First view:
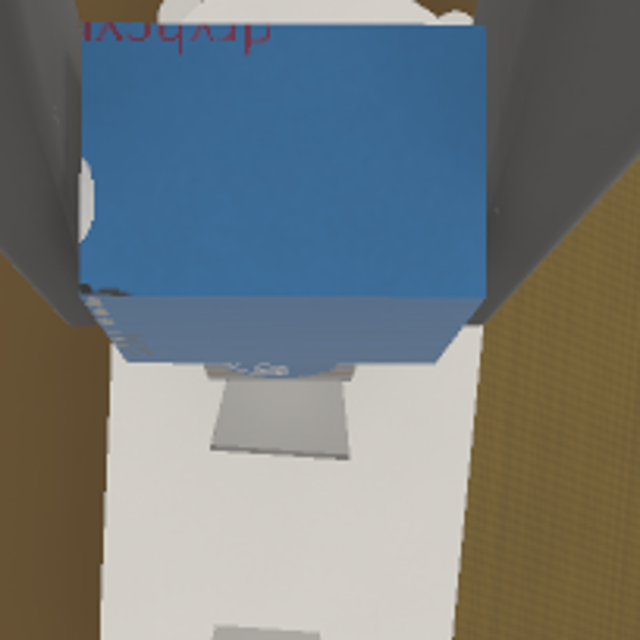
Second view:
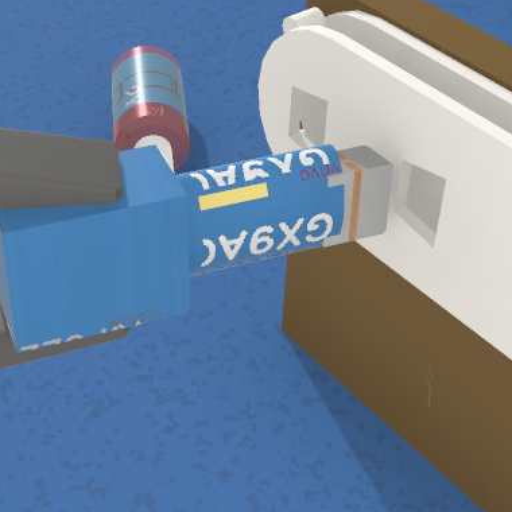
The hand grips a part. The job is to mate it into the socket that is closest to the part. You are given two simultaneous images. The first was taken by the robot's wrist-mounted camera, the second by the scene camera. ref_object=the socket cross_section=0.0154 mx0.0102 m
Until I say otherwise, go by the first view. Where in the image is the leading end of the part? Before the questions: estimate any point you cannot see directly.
x=280, y=334

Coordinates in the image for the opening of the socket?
x=283, y=409

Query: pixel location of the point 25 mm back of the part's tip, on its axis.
x=280, y=291

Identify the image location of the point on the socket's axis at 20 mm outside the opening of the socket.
x=278, y=447

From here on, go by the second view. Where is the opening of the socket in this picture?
x=418, y=199

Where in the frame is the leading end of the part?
x=377, y=184

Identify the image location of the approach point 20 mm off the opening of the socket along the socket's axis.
x=333, y=242

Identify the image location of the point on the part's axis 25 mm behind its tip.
x=249, y=212

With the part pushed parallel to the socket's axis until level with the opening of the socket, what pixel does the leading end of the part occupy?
x=385, y=180

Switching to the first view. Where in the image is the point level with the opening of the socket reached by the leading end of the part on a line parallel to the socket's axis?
x=280, y=332

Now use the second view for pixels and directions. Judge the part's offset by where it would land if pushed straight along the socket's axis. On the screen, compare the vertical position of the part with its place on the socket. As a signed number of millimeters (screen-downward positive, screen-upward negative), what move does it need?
+5.7 mm

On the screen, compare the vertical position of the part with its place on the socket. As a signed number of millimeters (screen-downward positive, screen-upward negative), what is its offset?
-5.7 mm

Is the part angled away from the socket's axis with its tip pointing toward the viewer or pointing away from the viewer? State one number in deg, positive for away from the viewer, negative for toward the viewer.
-11

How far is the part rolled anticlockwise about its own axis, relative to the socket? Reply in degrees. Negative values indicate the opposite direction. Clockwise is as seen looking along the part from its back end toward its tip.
4

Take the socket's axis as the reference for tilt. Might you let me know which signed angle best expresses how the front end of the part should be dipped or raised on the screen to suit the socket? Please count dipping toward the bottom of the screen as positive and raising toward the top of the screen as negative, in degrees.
-13°

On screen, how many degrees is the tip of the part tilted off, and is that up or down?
13°, down

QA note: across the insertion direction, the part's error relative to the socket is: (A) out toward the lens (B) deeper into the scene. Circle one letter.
B

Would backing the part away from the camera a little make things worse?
Yes

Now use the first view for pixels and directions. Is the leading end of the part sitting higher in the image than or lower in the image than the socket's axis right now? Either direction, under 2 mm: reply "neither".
higher

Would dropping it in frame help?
Yes
